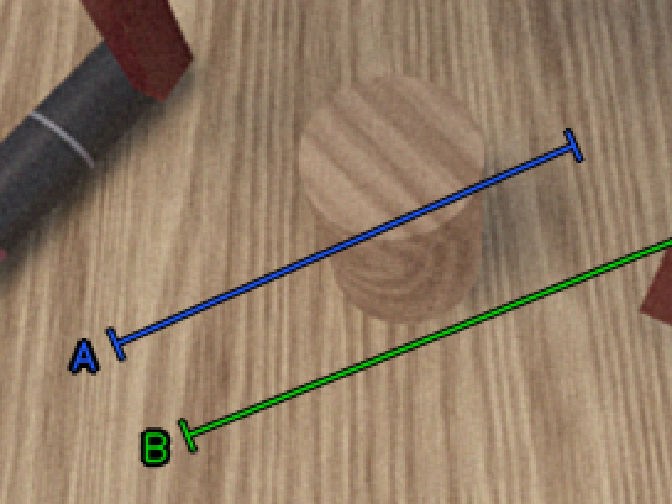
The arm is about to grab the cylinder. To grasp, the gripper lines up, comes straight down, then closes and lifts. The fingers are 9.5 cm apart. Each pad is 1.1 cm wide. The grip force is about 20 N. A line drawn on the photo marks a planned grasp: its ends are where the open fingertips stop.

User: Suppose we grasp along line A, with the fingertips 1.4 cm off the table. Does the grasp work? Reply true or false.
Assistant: true
